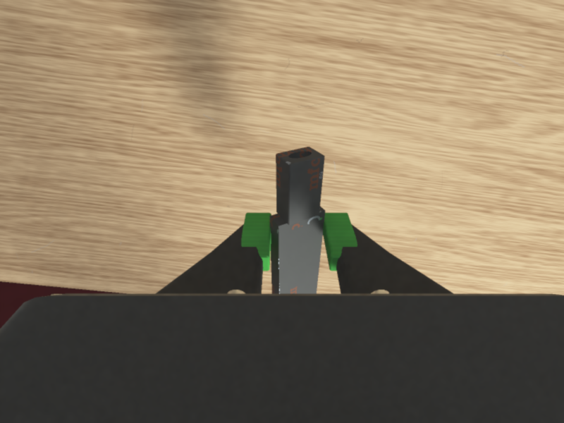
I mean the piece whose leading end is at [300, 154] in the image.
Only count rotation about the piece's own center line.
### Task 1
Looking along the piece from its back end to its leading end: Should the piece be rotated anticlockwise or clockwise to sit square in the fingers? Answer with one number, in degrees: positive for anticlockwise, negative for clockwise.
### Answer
+29
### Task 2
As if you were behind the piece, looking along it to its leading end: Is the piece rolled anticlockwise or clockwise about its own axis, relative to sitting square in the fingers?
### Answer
Clockwise
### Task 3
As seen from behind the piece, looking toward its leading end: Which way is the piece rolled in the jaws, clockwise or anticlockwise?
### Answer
Clockwise
